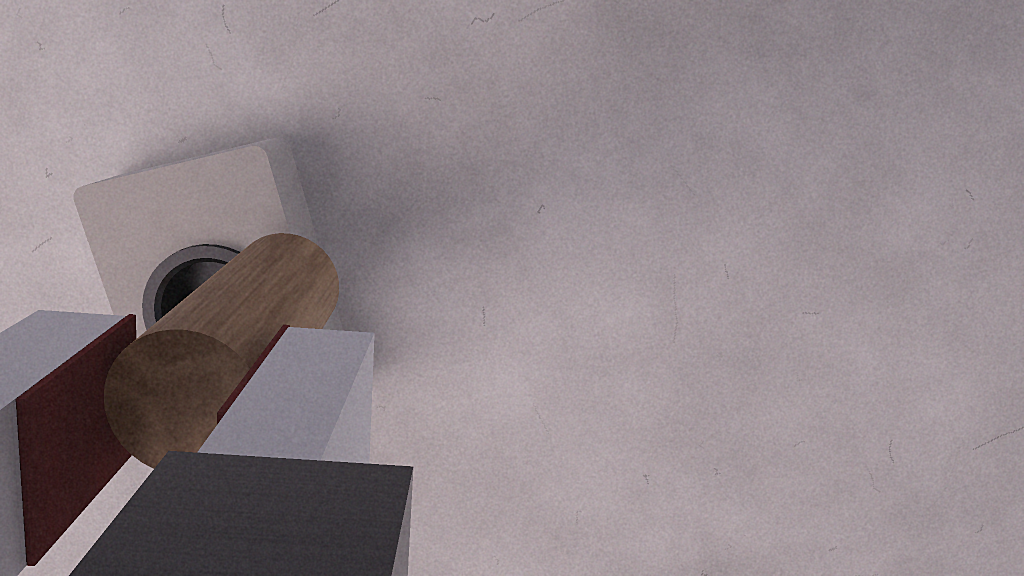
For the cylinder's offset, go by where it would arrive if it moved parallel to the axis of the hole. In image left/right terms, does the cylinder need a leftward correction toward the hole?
Yes

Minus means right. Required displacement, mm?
19.5 mm

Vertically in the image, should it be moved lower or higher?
Lower

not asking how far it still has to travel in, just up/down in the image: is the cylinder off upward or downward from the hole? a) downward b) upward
b

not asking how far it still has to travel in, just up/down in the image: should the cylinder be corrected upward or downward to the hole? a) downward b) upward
a

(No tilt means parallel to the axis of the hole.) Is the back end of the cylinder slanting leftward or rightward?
It slants rightward.

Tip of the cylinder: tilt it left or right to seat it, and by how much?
Right by 2°
